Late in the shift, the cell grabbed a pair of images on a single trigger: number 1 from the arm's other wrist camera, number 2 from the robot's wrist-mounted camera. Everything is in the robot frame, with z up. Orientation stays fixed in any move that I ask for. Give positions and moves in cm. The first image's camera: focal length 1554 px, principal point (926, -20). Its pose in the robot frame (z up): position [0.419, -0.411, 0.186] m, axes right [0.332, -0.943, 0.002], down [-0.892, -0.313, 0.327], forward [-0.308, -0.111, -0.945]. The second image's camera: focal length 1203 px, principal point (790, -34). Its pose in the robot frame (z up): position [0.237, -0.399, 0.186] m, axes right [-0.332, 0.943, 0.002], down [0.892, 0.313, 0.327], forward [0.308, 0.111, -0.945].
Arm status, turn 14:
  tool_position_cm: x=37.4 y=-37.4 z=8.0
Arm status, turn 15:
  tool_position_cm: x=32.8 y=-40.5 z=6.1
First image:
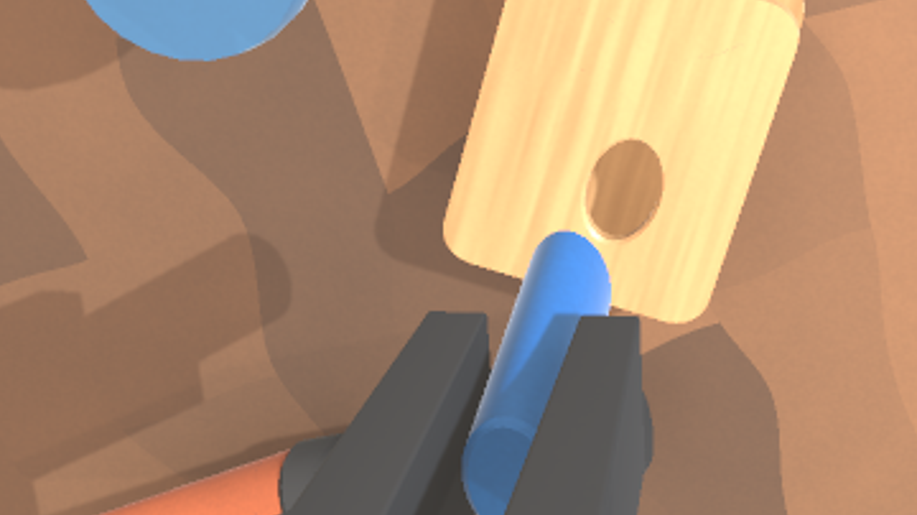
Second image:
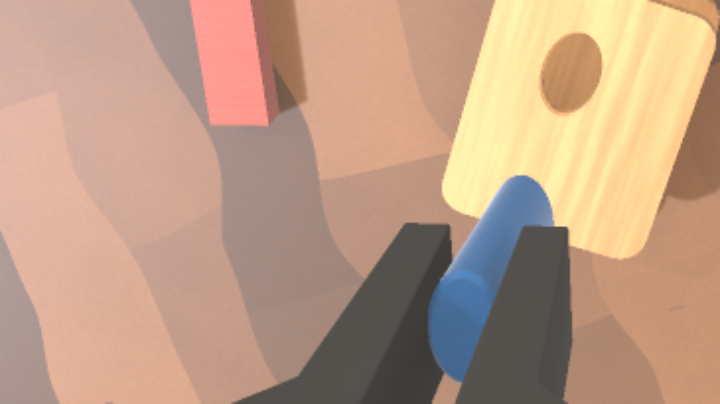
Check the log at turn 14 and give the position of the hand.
x=37.4 y=-37.4 z=8.0

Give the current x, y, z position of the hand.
x=32.8 y=-40.5 z=6.1

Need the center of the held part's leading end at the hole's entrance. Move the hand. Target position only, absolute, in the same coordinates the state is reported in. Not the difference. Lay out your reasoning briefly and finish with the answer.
Now at x=32.8 y=-40.5 z=6.1
Move by x=-0.7 y=-0.1 z=-3.4
x: 32.8 - 0.7 = 32.1
y: -40.5 - 0.1 = -40.6
z: 6.1 - 3.4 = 2.7
Answer: x=32.1 y=-40.6 z=2.7

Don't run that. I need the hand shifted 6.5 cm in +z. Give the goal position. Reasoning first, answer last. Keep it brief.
Now at x=32.8 y=-40.5 z=6.1
Move by x=0.0 y=0.0 z=6.5
x: 32.8 + 0.0 = 32.8
y: -40.5 + 0.0 = -40.5
z: 6.1 + 6.5 = 12.6
Answer: x=32.8 y=-40.5 z=12.6
